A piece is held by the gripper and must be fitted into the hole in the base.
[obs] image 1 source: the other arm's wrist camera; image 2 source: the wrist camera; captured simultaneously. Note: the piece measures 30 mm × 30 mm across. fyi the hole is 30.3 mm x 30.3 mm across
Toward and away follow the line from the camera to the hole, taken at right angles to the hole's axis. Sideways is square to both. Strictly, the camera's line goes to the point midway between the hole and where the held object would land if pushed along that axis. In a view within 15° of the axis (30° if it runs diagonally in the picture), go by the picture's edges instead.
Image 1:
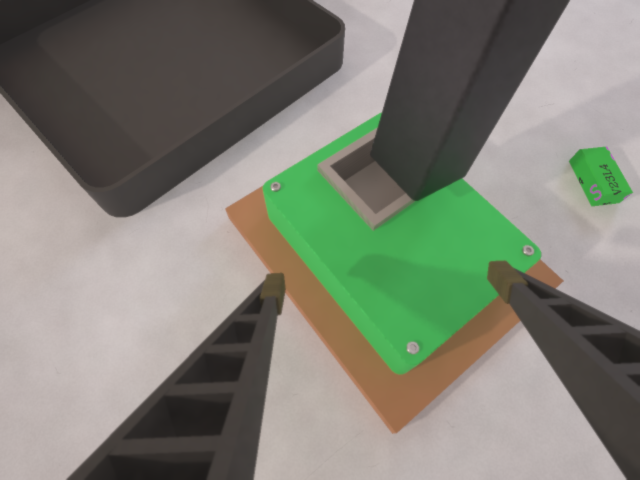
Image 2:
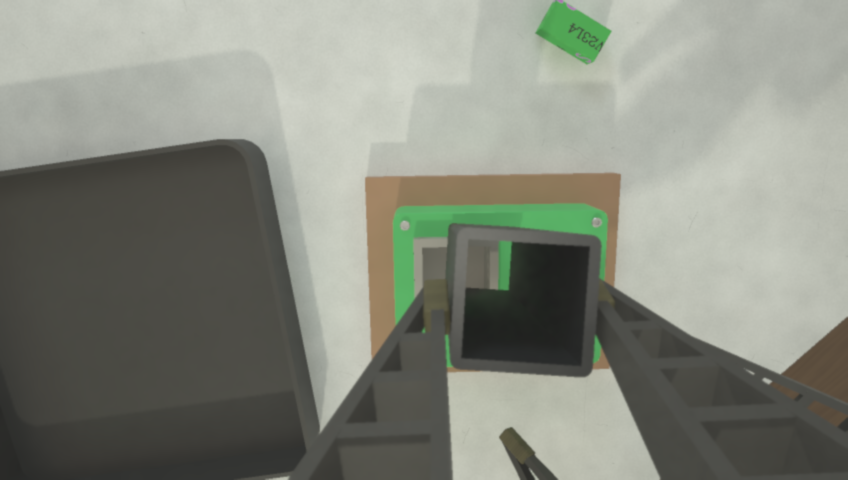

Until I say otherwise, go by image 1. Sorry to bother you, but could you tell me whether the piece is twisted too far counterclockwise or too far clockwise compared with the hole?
Clockwise
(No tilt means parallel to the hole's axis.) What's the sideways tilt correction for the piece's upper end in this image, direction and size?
Left, 3°
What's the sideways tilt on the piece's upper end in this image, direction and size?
Right, 3°
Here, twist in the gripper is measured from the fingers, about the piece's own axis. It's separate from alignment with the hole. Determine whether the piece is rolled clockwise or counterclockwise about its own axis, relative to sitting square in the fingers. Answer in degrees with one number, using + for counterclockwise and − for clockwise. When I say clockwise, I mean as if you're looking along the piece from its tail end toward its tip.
-7
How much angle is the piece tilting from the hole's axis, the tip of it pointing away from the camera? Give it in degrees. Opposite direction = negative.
-9
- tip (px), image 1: (417, 164)
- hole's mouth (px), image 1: (379, 171)
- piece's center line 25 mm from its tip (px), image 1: (439, 115)
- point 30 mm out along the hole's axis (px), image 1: (390, 122)
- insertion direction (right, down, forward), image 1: [-0.01, 0.44, 0.90]
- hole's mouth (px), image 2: (456, 279)
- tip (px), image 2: (481, 259)
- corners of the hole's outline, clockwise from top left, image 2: (422, 247), (490, 246), (489, 311), (423, 312)
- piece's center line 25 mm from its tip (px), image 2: (486, 264)
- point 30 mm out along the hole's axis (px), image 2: (462, 300)
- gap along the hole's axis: 7.1 mm
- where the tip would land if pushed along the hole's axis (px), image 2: (479, 255)
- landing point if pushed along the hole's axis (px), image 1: (414, 174)
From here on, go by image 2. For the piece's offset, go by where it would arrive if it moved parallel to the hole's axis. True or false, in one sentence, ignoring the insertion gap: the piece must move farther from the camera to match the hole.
True, it must move farther from the camera.
